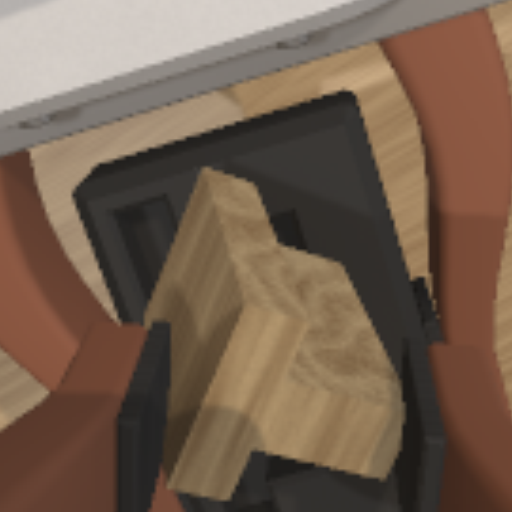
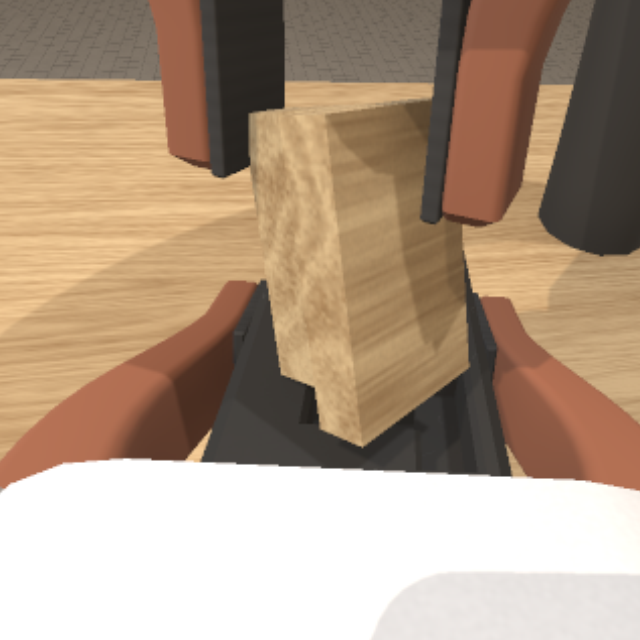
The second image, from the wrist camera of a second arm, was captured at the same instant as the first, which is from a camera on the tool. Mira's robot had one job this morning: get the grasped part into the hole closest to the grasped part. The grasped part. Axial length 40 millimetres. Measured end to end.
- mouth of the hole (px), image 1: (220, 270)
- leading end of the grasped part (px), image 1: (252, 268)
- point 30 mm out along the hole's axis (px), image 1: (196, 344)
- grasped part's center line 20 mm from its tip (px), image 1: (276, 336)
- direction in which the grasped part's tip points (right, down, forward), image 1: [-0.21, -0.45, 0.87]
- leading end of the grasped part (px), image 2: (357, 381)
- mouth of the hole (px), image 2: (390, 401)
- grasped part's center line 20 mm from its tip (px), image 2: (343, 254)
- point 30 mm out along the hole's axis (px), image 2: (406, 226)
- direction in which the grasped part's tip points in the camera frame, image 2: [0.08, 0.95, 0.29]
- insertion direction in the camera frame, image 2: [-0.08, 0.87, 0.48]
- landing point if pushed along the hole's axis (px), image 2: (356, 398)
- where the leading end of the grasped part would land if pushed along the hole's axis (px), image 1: (254, 261)

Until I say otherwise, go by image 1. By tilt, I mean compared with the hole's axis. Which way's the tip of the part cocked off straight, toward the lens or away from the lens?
Toward

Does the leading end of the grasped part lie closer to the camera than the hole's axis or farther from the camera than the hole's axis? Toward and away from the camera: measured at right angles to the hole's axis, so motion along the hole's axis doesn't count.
closer

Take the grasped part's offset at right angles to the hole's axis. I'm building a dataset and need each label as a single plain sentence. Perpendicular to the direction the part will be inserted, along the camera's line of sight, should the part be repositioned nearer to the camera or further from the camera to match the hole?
It should be repositioned further from the camera.

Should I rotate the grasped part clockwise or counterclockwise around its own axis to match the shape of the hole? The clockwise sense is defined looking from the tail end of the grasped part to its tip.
counterclockwise

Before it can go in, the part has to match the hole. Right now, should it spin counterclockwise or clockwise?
counterclockwise

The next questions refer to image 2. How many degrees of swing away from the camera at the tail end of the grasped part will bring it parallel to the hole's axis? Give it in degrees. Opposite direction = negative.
-12.1
